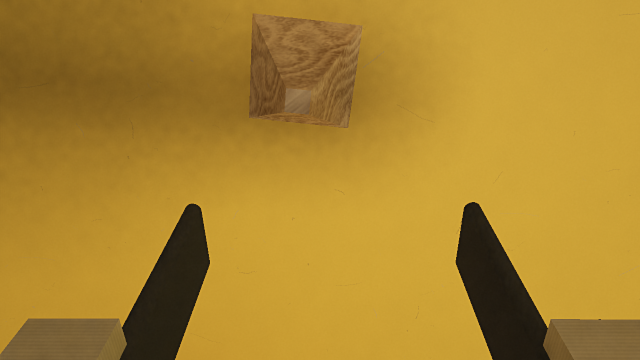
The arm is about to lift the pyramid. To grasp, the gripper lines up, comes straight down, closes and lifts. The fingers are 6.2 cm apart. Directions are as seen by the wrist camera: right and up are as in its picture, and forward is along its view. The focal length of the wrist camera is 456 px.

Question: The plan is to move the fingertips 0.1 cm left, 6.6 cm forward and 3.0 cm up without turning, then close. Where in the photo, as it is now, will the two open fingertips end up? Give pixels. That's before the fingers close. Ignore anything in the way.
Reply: (246, 139) and (405, 137)

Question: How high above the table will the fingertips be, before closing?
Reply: 1.7 cm

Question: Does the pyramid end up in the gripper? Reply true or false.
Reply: false

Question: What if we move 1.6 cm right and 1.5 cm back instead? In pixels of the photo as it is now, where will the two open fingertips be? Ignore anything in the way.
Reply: (261, 245) and (556, 244)

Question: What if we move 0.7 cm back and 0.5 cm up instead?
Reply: (198, 217) and (468, 216)
